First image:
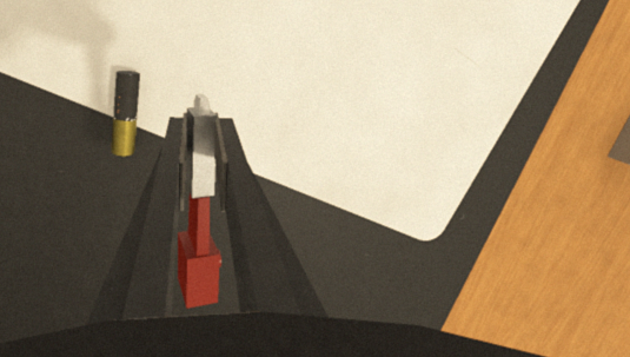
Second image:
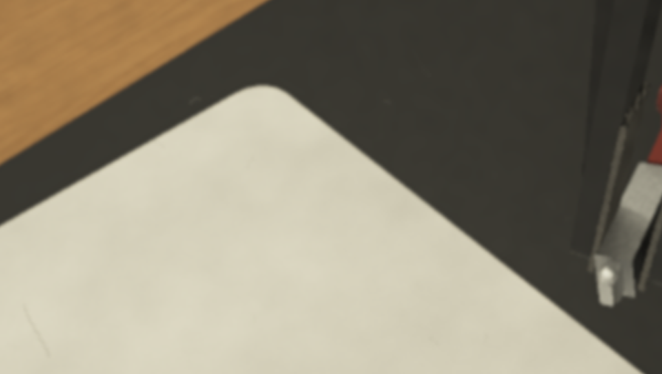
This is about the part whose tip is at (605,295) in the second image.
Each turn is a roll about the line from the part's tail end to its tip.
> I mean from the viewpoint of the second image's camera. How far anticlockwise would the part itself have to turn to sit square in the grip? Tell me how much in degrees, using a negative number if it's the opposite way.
-14
